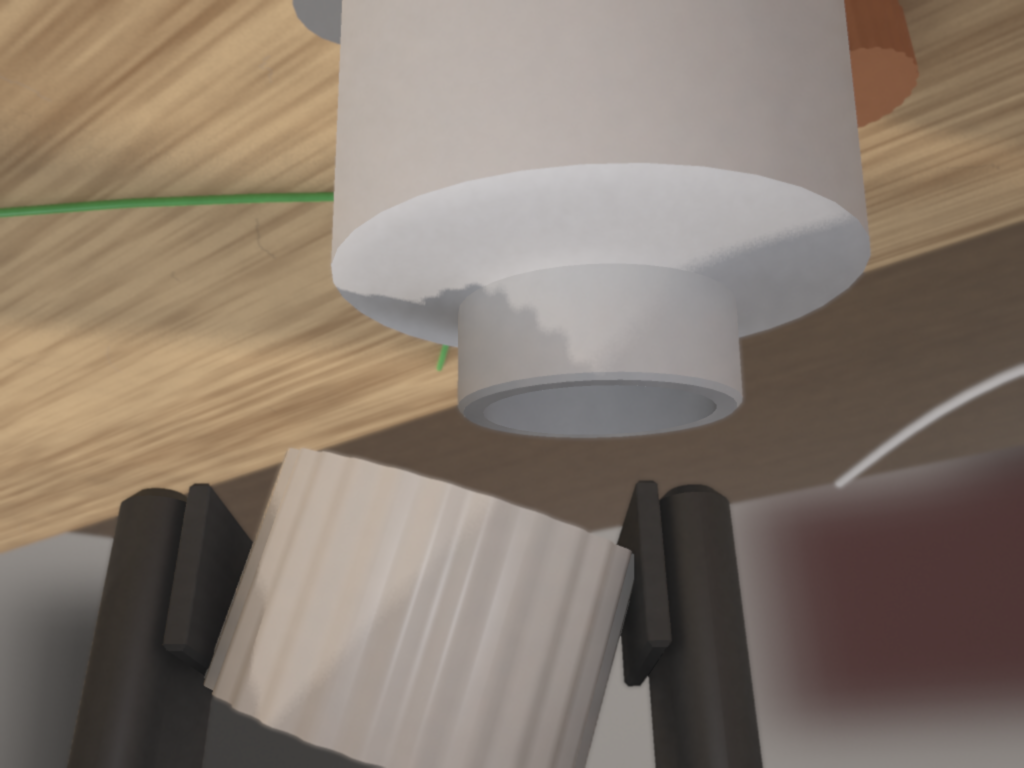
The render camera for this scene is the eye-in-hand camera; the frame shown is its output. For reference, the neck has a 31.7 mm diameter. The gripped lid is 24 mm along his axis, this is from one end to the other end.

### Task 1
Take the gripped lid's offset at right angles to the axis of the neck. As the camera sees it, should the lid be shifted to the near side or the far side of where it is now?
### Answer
the far side
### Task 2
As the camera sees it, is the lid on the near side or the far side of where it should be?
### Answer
the near side
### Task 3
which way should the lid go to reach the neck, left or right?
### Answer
right
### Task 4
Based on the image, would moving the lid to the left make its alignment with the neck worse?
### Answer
Yes
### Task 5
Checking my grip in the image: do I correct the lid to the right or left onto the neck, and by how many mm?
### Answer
Right, 15.0 mm
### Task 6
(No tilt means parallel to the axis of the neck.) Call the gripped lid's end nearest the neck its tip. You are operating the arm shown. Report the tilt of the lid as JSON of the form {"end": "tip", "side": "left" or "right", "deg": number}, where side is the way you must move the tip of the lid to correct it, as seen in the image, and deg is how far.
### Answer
{"end": "tip", "side": "left", "deg": 17}
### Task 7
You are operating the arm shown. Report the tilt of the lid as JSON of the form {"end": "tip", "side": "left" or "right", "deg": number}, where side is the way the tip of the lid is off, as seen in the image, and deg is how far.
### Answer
{"end": "tip", "side": "right", "deg": 17}
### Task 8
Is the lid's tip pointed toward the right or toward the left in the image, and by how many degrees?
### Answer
Toward the right, 17°
